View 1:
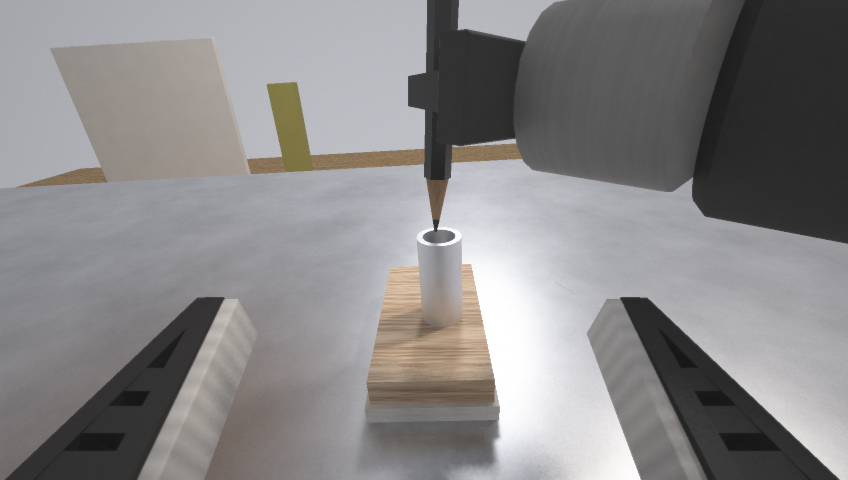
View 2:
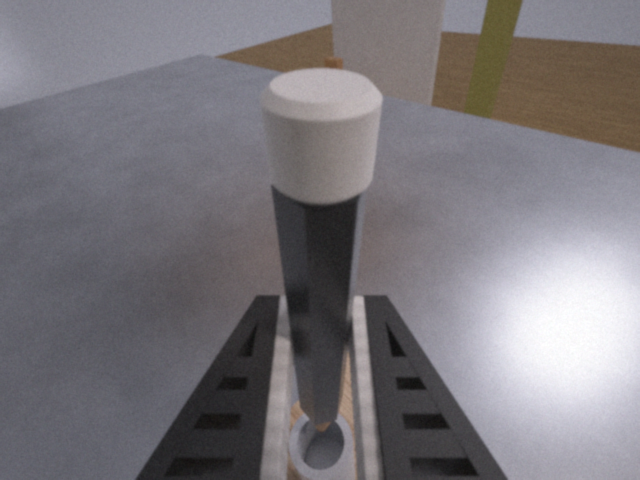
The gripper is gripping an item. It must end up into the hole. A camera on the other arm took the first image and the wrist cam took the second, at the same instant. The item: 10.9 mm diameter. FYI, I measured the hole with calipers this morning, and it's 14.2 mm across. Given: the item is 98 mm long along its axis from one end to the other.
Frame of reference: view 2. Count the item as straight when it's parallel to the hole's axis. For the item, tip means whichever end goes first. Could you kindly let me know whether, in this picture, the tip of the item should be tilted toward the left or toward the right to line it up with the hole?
The tip should be tilted toward the right.
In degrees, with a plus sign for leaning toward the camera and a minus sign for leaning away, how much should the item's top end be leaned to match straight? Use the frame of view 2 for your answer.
-2.4°
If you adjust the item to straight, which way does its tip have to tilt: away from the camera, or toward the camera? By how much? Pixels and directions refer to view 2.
Toward the camera, 2.4 degrees
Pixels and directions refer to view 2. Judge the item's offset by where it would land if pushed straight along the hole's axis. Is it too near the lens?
No
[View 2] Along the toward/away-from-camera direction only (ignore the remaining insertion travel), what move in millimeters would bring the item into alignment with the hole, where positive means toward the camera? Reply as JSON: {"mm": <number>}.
{"mm": 2}
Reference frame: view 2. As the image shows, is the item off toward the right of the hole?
Yes
